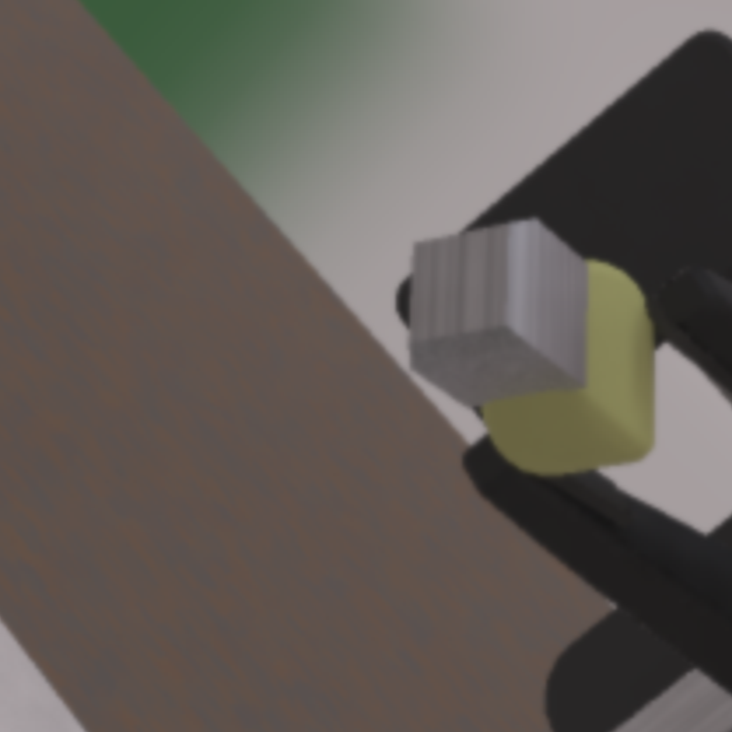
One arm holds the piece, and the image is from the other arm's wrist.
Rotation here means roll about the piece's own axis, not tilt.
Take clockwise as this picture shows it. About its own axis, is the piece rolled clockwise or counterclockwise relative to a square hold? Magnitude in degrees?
32° clockwise
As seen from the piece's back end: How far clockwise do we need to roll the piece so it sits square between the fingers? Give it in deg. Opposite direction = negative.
32
